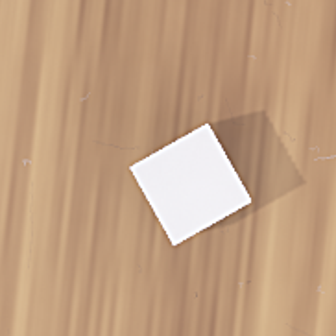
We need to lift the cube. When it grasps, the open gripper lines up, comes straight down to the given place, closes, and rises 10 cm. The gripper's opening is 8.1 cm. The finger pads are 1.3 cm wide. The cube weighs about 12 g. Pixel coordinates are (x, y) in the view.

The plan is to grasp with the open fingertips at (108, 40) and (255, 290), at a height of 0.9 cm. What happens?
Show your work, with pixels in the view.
Way in: clear.
The fingers overlap it by 1.5 cm from their tips.
Width at the pads: 2.3 cm
Once gripped, the pads press on it head-on.
Weight: about 12 g
Center of mass: (190, 182), 0.0 cm horizontally from the middle of where it's gripped
The pads can hold that.
Answer: It's held firmly, and lifts cleanly.
